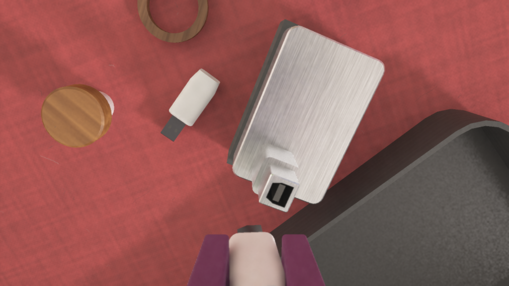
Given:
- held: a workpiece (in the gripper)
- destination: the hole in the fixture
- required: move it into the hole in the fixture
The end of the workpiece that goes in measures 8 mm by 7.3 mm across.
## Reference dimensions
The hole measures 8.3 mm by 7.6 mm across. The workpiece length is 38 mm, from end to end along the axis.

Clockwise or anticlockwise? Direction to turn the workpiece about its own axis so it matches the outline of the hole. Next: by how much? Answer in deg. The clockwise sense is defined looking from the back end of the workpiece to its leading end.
Clockwise, 22 degrees
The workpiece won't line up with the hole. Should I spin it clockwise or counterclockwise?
Spin it 22° clockwise.
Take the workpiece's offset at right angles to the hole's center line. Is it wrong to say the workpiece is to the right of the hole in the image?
Yes
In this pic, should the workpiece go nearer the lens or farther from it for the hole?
Nearer
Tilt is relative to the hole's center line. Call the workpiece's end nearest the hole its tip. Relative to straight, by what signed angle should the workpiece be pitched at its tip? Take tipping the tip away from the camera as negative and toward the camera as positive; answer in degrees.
+6°
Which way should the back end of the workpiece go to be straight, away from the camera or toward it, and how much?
Away from the camera, 6 degrees.
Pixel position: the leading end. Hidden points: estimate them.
[249, 237]
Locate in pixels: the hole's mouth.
[279, 193]
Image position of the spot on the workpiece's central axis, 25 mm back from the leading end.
[255, 279]
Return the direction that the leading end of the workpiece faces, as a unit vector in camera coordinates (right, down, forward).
[-0.07, -0.17, 0.98]
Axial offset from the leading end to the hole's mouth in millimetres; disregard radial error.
15.8 mm
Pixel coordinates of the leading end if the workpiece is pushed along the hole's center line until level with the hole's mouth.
[248, 214]
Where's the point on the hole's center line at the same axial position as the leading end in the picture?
[283, 214]
